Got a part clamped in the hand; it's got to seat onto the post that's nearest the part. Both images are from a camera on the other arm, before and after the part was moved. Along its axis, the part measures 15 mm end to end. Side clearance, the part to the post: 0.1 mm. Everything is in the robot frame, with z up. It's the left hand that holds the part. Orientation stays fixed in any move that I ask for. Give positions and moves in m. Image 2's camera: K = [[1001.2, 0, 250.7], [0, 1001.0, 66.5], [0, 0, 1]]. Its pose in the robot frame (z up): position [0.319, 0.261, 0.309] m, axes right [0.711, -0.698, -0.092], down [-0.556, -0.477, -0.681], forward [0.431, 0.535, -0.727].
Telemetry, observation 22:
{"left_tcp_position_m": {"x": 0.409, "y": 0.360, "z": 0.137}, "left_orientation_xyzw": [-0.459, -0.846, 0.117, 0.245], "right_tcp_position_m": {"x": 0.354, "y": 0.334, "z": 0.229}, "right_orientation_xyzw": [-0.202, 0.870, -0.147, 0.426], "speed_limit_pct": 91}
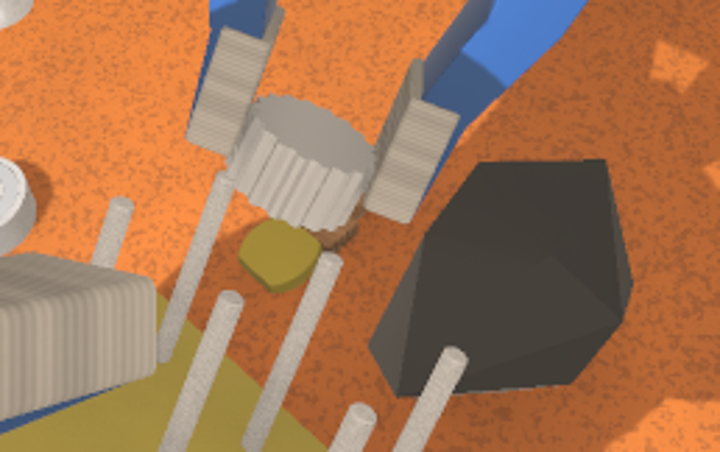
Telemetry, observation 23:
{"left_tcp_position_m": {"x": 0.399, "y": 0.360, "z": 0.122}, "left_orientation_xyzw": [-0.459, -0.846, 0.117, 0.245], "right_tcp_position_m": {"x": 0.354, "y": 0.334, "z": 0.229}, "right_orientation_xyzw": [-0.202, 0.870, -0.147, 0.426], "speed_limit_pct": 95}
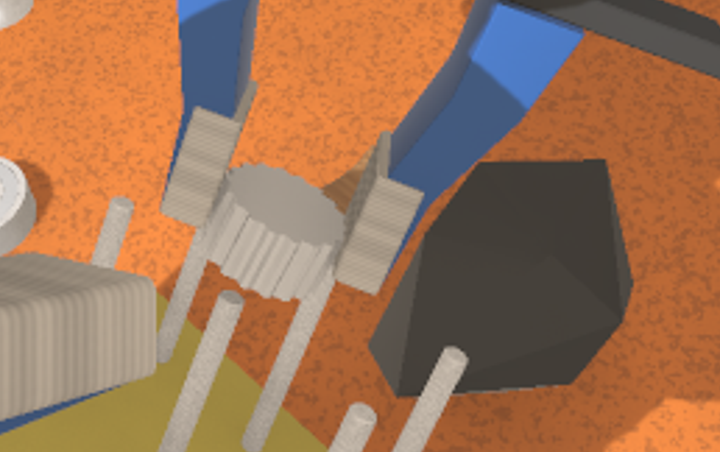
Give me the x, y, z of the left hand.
{"x": 0.399, "y": 0.360, "z": 0.122}

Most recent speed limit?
95%

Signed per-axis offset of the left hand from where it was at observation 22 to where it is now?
{"x": -0.010, "y": 0.000, "z": -0.015}
